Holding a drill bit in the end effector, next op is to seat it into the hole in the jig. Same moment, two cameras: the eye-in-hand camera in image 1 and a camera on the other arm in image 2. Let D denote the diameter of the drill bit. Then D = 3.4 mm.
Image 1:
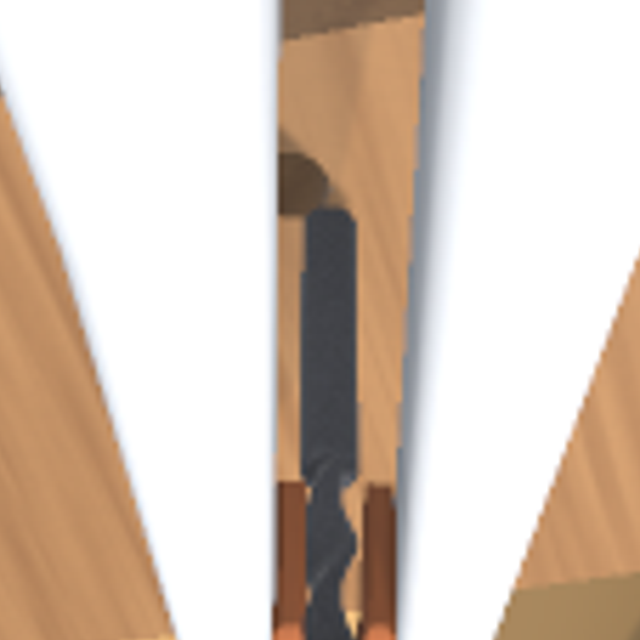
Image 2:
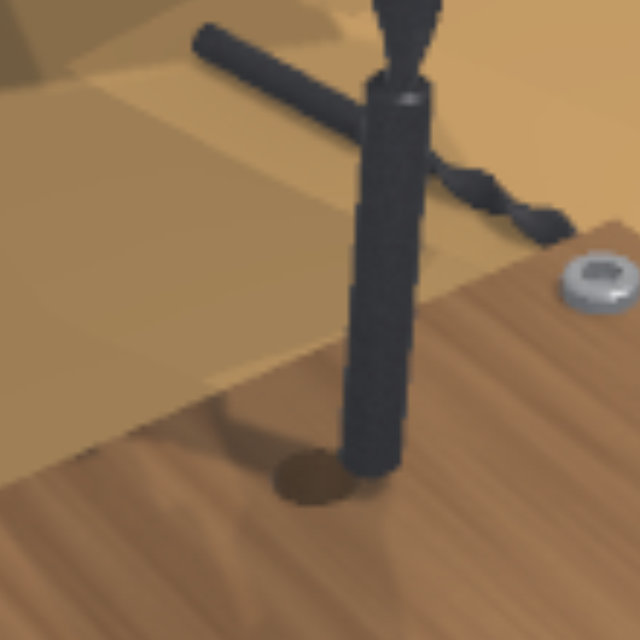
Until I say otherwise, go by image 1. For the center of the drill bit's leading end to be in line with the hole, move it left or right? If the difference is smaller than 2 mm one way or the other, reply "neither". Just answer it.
Left
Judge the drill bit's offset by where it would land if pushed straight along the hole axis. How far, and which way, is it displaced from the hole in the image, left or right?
3 mm right
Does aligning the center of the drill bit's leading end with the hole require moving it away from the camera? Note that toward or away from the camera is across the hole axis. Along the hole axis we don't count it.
No
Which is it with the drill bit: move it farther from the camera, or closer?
Move it closer to the camera, 1 mm.
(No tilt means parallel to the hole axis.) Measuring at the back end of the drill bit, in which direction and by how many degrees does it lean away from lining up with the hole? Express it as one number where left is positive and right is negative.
-6°
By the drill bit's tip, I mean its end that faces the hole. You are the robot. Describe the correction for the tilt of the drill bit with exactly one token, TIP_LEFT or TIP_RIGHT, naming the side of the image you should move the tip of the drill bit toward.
TIP_RIGHT
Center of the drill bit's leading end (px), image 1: (329, 225)
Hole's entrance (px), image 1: (291, 185)
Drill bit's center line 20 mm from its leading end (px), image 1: (329, 439)
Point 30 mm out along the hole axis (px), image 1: (225, 515)
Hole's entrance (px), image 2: (316, 477)
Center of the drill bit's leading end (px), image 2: (369, 463)
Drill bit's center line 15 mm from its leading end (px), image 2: (388, 223)
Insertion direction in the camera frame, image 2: [0.00, 0.79, 0.61]
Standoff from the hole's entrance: 1 mm
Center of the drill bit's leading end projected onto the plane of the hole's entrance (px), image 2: (370, 484)
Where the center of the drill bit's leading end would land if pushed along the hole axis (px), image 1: (332, 211)
